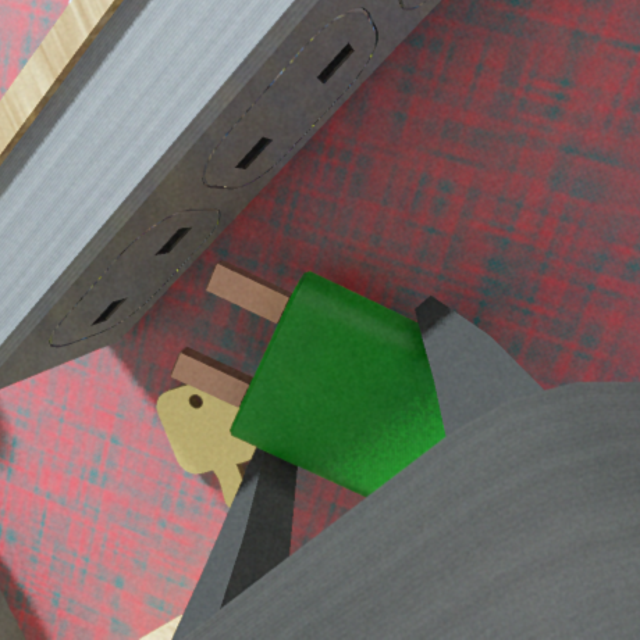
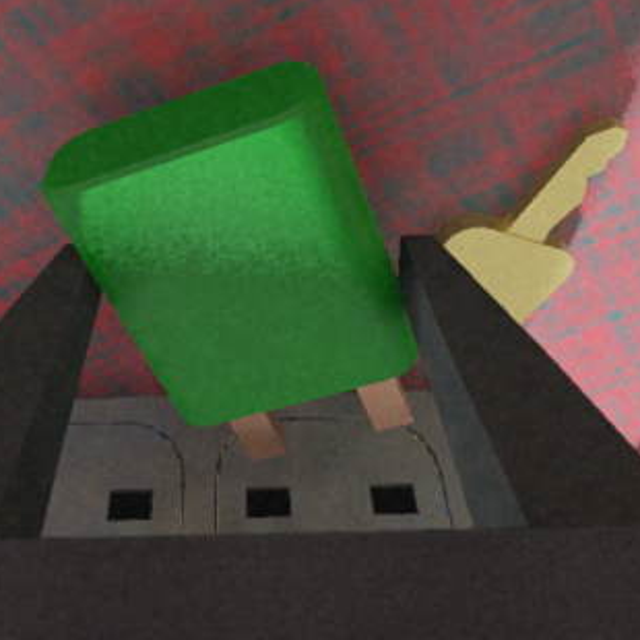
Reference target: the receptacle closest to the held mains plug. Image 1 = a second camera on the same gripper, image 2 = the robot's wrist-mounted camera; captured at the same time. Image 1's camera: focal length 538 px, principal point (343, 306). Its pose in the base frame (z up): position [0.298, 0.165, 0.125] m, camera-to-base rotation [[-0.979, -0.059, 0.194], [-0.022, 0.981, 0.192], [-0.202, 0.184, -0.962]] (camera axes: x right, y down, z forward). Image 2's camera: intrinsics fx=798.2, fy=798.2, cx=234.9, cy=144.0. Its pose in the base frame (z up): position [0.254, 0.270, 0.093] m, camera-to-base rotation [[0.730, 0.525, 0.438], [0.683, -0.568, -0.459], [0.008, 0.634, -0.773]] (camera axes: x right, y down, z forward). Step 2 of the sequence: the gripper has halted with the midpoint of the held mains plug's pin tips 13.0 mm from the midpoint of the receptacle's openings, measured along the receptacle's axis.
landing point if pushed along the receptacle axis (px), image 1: (153, 274)
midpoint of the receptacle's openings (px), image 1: (140, 277)
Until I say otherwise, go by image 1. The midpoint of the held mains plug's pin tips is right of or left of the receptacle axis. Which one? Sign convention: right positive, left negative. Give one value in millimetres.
2.4
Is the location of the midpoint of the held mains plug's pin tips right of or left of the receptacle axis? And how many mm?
right, 2.4 mm
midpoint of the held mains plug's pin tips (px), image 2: (331, 434)
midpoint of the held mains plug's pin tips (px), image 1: (194, 318)
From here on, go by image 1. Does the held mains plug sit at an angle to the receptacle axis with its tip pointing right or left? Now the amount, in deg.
left, 22°
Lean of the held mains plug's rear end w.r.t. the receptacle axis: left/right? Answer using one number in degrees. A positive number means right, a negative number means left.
22
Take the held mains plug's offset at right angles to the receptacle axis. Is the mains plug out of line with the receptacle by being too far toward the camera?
No
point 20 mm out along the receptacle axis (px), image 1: (205, 348)
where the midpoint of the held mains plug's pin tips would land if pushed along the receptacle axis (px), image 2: (327, 473)
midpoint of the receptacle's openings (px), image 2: (330, 500)
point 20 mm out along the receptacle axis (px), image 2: (336, 439)
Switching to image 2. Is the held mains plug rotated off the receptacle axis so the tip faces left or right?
right
